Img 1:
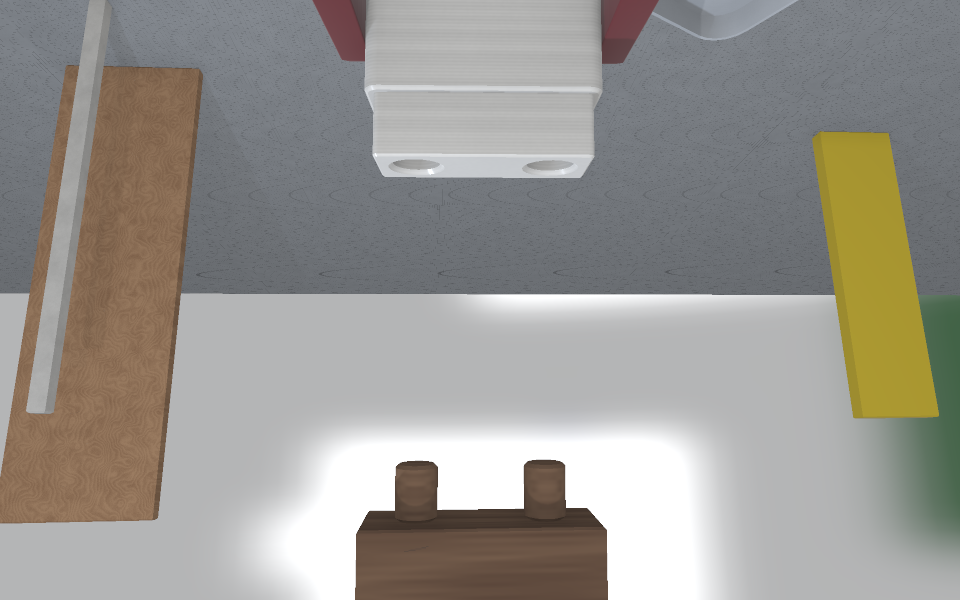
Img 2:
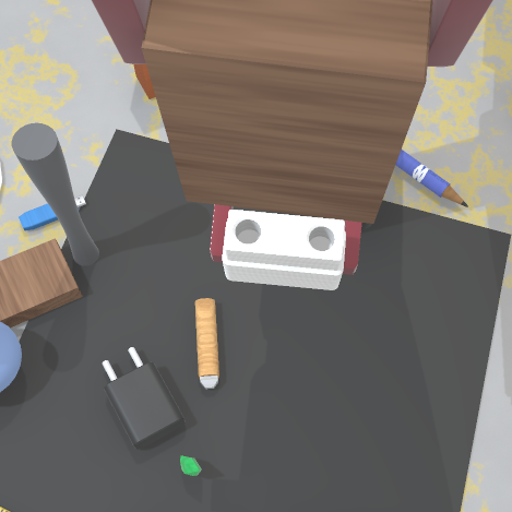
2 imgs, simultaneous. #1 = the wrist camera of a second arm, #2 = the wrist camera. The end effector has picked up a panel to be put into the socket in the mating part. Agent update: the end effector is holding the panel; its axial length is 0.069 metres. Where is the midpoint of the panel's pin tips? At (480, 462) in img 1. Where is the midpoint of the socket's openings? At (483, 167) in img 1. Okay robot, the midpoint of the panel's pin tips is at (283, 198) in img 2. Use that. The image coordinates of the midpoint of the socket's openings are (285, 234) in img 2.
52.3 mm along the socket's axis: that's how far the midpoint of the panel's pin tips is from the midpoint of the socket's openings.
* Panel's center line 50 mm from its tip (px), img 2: (287, 86)

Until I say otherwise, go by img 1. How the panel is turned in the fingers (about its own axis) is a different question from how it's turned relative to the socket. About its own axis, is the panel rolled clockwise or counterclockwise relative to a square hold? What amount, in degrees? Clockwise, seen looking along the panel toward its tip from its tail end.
Clockwise, 7 deg
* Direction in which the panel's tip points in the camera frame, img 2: [-0.03, 0.24, 0.97]

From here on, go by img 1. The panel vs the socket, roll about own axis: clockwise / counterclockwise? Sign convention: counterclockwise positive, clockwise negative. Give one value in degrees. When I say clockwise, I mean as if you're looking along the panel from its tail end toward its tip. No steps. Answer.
-2

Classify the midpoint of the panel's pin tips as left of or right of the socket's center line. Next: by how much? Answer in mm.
0 mm
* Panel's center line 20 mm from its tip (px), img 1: (480, 576)
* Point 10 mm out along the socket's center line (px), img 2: (285, 222)
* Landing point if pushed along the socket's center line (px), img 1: (480, 182)

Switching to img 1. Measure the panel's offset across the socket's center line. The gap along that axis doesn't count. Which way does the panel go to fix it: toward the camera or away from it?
Toward the camera, 10 mm.

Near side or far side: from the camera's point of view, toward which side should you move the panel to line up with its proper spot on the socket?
Near side
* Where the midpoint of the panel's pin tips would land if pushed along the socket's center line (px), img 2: (281, 265)
